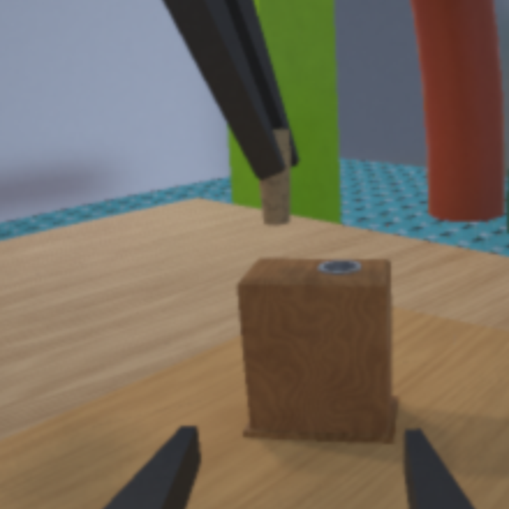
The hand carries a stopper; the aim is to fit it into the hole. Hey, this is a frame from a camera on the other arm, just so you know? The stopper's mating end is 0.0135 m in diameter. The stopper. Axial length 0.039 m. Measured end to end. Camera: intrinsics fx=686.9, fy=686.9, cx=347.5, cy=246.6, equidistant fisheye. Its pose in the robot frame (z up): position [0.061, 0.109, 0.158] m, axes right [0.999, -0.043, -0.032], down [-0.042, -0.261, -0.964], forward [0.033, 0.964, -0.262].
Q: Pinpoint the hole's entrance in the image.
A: [339, 266]
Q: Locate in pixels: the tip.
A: [277, 222]
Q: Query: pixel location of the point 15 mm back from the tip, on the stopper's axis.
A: [275, 187]
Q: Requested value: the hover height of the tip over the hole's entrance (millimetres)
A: 18.3 mm
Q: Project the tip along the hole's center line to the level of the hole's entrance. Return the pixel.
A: [279, 263]
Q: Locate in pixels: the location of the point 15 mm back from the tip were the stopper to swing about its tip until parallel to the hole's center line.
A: [275, 187]
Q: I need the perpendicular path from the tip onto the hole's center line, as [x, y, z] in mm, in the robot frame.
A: [25.9, -7.7, 0.0]
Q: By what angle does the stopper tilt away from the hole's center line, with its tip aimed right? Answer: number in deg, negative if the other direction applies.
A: 0.0
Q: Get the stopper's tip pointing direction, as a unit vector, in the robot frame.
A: [0.00, 0.00, -1.00]
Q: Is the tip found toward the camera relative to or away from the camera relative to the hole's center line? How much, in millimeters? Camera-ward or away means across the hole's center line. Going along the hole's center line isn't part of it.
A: Can't tell exactly from this view: somewhere between 2.0 mm toward and 12.0 mm away. I'd look again from closer, or from another side.
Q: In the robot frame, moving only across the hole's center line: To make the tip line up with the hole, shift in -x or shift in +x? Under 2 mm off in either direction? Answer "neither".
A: +x
